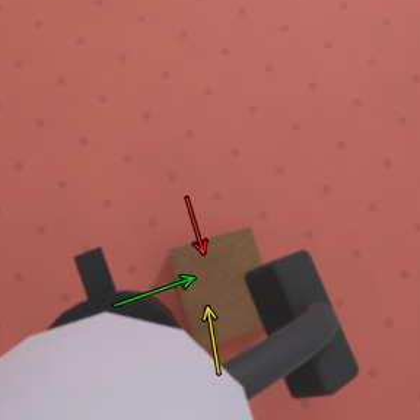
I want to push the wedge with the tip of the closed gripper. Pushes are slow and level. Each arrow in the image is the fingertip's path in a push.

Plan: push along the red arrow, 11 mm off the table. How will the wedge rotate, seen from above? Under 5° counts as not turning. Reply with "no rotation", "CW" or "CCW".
no rotation
